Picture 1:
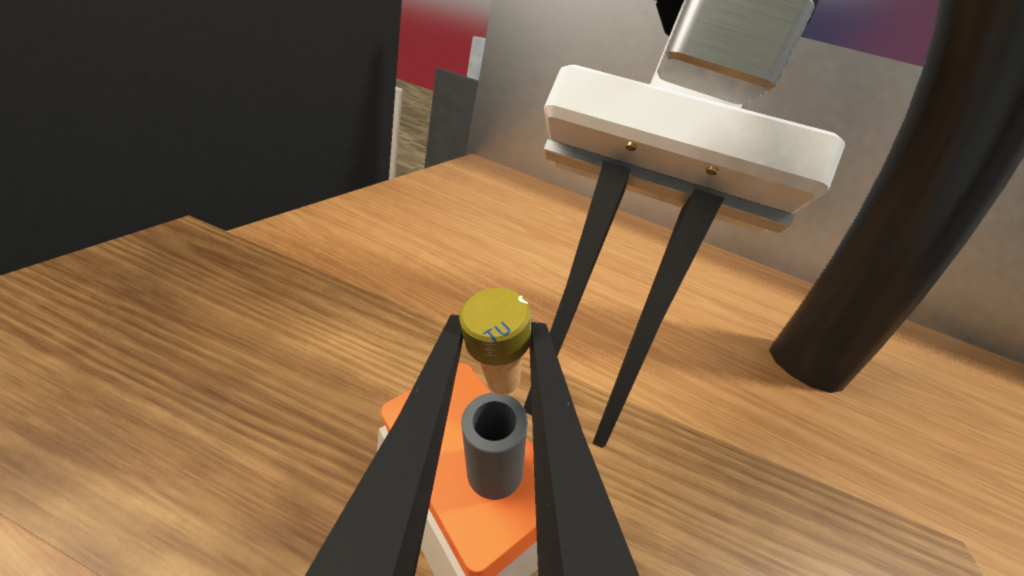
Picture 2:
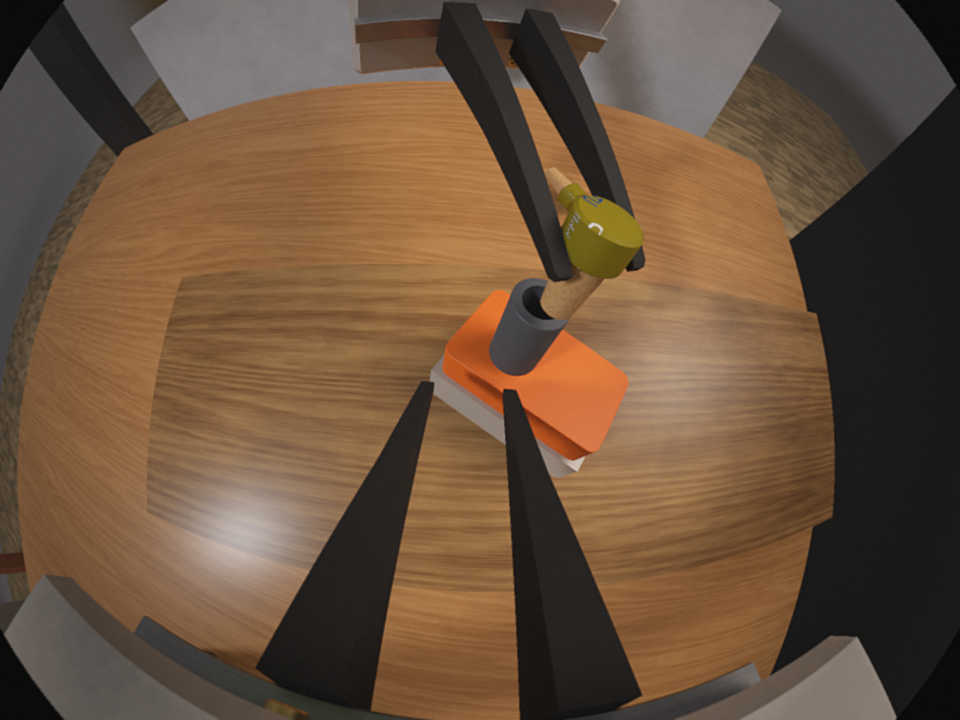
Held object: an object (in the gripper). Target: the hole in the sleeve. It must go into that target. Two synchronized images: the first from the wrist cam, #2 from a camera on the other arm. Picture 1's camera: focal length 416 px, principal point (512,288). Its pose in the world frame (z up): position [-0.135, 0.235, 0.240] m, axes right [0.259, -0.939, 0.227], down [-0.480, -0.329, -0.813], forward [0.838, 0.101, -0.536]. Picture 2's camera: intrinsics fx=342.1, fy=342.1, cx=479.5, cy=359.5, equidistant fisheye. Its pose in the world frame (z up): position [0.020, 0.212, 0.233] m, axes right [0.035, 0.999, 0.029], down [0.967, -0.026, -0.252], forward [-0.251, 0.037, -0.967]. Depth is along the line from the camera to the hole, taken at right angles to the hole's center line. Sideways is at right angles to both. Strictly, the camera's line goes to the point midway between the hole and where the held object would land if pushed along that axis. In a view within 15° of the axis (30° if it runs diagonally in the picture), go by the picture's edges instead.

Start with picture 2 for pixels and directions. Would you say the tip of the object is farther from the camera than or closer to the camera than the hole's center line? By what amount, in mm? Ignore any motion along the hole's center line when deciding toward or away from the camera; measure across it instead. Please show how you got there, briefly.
Picture 2: leading end at (557,305), hole at (542,302)
Picture 1: leading end at (503,380), hole at (494,420)
Let g be the gap along the axis, d the offset away from picture 2's camera, and s the offset to the right in picture 2
s ≈ 5.2 mm
In picture 2 it looks 1.4 mm out along the axis: 0.67 g + 0.75 d - 0.02 s = 1.4
In picture 1 it looks 13.9 mm out along the axis: 0.5 g - 0.53 d + 0.68 s = 13.9
Solving: g = 11.7 mm, d = -8.5 mm
Answer: closer, 8.5 mm
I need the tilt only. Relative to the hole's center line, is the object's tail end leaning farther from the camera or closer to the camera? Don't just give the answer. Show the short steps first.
If it were straight, the object would be seen about 43° from end-on
It's seen about 48° from end-on
Its tail end leans 48 - 43 = 5° farther from the camera, so its leading end points closer to the camera
Answer: farther
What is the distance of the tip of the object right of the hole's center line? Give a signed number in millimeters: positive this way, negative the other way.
5.2
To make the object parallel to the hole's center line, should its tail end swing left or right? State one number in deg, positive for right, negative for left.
-1
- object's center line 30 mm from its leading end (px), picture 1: (496,328)
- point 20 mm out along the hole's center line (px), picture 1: (494,388)
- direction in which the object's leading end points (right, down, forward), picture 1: [0.06, 0.70, 0.71]
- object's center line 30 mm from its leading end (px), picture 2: (598,239)
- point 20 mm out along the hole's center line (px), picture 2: (561,267)
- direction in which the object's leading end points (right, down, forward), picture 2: [-0.23, 0.51, 0.83]
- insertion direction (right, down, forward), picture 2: [-0.18, 0.44, 0.88]
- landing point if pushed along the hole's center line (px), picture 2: (545,324)
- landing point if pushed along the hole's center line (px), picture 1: (503,398)
